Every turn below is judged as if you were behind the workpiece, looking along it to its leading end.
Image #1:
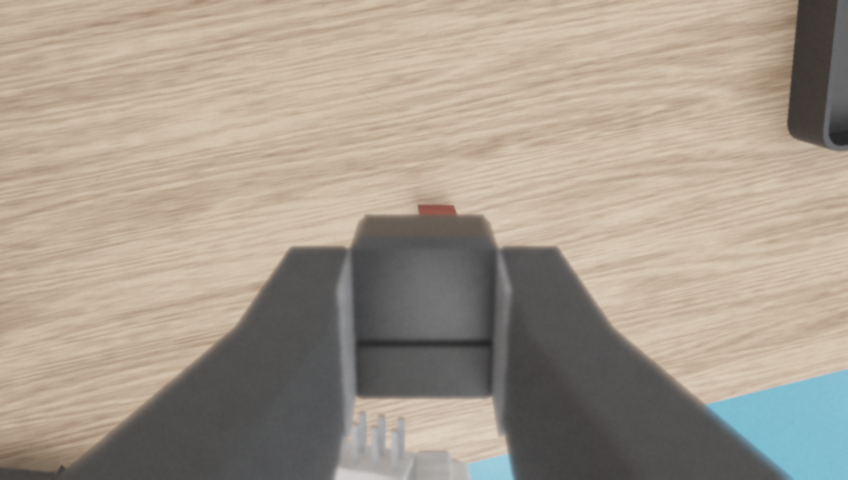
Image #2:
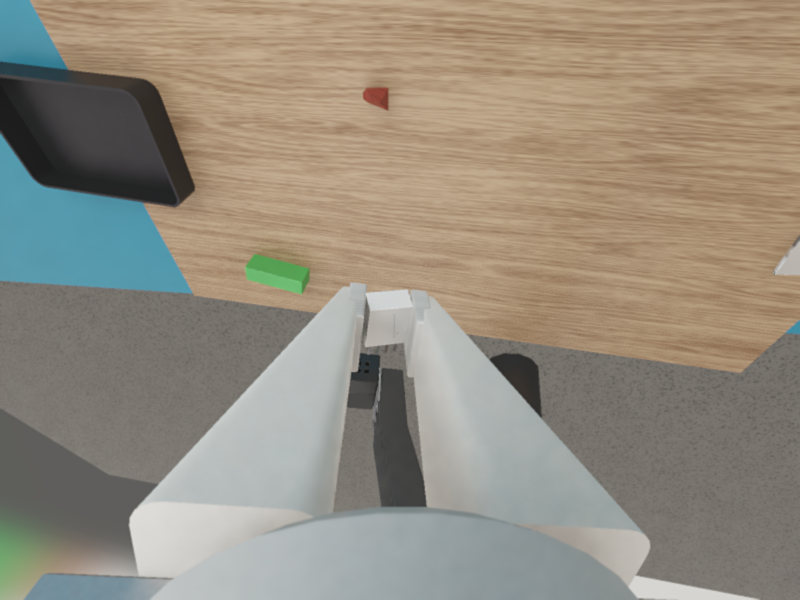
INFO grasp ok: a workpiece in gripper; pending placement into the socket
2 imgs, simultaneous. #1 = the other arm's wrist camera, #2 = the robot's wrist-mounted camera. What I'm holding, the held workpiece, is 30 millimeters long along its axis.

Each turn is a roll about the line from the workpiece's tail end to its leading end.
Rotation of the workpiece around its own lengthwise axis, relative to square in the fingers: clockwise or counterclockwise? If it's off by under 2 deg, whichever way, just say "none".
counterclockwise
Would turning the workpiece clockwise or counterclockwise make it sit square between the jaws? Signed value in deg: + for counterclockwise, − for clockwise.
-15.0
